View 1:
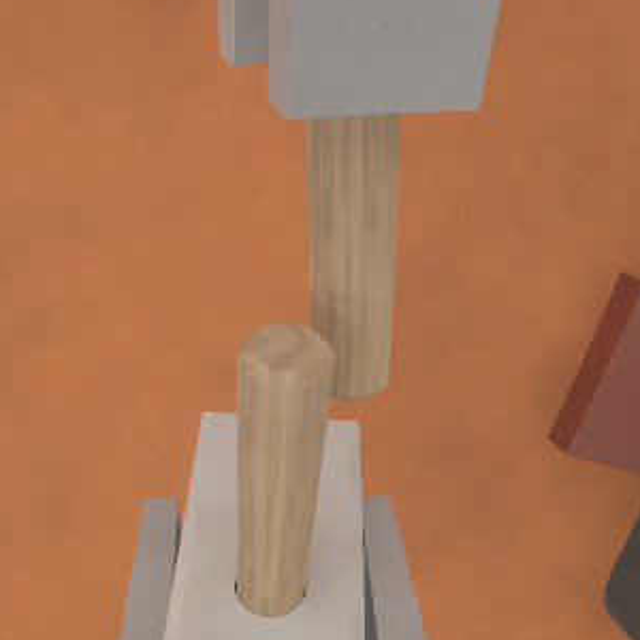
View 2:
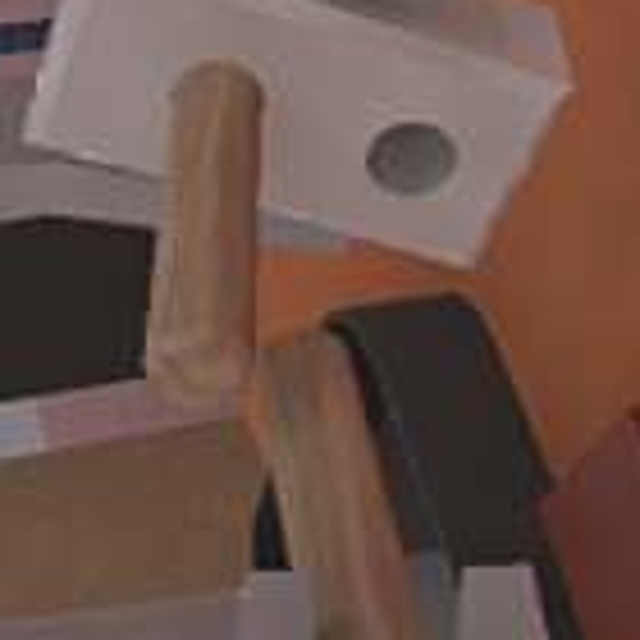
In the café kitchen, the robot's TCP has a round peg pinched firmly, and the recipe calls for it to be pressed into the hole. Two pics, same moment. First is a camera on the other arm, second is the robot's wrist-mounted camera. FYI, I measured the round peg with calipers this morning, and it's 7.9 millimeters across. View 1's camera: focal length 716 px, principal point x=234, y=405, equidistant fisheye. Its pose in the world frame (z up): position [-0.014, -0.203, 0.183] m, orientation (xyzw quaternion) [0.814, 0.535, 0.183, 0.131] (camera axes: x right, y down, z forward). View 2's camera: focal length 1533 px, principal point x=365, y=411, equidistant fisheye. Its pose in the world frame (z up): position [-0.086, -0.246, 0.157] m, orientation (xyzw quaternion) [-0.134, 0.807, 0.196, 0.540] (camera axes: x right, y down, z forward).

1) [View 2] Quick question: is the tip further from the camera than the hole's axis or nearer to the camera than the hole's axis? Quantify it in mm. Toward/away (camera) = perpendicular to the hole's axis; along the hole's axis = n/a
Further, 2.5 mm

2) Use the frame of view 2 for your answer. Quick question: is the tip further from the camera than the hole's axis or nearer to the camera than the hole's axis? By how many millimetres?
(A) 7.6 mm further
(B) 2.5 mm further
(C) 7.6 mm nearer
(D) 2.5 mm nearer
B
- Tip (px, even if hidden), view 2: x=298, y=358
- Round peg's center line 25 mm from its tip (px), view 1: x=352, y=139
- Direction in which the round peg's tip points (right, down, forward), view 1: [0.07, 0.81, 0.59]
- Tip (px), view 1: x=349, y=383
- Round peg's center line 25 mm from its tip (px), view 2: x=354, y=591
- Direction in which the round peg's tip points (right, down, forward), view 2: [-0.18, -0.67, 0.72]
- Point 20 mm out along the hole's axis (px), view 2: x=426, y=301
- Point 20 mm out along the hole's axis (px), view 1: x=286, y=349
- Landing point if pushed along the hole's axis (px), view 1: x=328, y=521
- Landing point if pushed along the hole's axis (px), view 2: x=297, y=188
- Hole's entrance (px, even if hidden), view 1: x=278, y=466

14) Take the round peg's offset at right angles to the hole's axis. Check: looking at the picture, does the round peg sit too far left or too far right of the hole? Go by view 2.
Too far left

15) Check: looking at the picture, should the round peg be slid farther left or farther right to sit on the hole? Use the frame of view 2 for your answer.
Farther right

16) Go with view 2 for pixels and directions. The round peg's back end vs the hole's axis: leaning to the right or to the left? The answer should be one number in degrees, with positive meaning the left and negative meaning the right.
-9

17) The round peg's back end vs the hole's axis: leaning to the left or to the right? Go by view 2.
Right
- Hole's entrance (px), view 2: x=411, y=159
